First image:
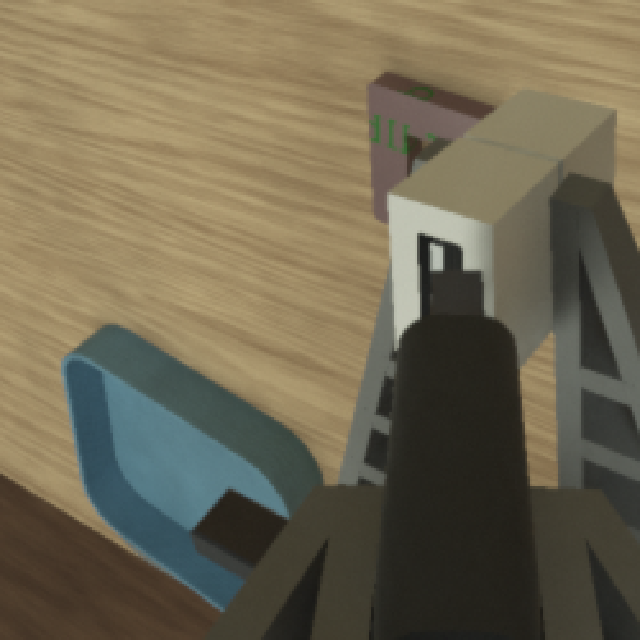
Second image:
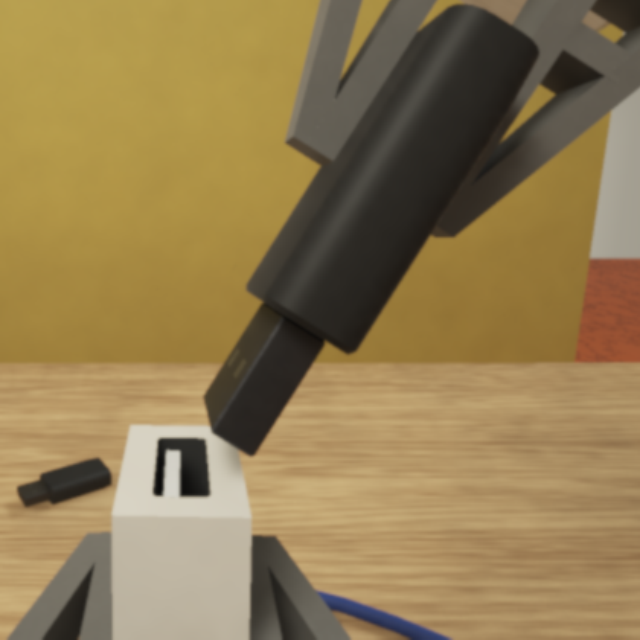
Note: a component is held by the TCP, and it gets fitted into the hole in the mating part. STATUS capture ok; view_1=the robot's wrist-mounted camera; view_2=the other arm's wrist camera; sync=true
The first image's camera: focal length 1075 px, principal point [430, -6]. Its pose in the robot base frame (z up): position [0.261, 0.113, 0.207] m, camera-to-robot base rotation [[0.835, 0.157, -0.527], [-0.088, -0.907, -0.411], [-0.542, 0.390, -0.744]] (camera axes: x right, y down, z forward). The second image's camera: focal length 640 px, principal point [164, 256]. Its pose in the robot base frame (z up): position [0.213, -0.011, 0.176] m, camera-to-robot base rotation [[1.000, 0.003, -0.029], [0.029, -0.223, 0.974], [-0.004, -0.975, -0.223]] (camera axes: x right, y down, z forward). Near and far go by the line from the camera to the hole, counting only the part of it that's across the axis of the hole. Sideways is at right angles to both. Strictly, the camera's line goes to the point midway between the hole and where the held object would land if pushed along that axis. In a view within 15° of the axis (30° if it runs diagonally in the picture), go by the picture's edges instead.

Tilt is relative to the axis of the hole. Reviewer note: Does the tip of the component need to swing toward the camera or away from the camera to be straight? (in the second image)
The tip needs to swing 7.8° away from the camera.
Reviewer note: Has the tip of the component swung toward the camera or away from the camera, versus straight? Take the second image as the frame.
The tip has swung 7.8° toward the camera.
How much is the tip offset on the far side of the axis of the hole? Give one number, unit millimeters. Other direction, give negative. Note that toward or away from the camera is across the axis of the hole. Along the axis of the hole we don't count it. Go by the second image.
0
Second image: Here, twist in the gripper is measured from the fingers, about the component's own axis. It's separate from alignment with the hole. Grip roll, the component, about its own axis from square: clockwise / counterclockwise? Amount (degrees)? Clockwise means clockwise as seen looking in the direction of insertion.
0.0°
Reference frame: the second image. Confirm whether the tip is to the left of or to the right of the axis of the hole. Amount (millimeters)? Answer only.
4 mm right
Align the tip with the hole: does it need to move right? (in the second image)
No
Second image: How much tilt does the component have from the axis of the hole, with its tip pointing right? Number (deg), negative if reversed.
-31.4
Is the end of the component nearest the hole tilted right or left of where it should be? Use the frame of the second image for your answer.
left
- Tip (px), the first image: [457, 329]
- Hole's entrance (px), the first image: [441, 296]
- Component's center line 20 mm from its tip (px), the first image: [457, 481]
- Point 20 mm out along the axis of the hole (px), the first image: [307, 426]
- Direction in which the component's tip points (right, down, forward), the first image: [0.03, -0.24, 0.97]
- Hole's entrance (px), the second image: [181, 464]
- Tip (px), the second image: [224, 425]
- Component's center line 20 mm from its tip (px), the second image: [337, 248]
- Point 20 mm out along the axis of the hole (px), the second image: [182, 258]
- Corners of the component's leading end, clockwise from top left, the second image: [201, 397], [237, 420], [253, 459], [209, 432]
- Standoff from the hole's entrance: 4 mm
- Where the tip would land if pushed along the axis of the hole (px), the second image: [224, 463]
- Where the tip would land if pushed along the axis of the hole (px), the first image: [478, 306]
